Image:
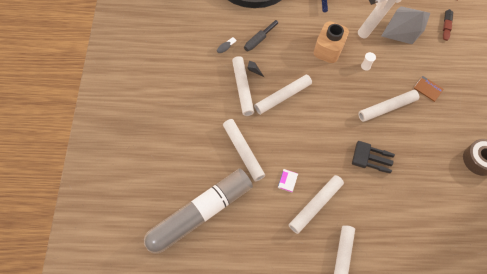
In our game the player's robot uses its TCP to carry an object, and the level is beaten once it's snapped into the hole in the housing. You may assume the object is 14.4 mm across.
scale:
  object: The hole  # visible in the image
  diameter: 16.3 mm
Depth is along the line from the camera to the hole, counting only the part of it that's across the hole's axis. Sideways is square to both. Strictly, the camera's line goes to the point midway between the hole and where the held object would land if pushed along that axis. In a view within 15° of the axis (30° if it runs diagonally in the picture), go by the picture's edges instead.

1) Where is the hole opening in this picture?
(335, 29)

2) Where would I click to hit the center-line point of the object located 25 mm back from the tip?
(371, 22)

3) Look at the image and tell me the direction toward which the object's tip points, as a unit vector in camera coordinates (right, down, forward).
[-0.17, 0.33, 0.93]

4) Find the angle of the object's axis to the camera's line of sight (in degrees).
40 deg

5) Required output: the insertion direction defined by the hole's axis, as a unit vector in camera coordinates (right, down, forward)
[-0.04, 0.44, 0.90]

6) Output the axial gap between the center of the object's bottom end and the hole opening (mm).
12.0 mm

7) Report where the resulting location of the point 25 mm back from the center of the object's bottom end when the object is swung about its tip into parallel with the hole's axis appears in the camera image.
(368, 20)

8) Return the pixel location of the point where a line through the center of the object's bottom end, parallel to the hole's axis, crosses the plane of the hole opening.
(360, 39)
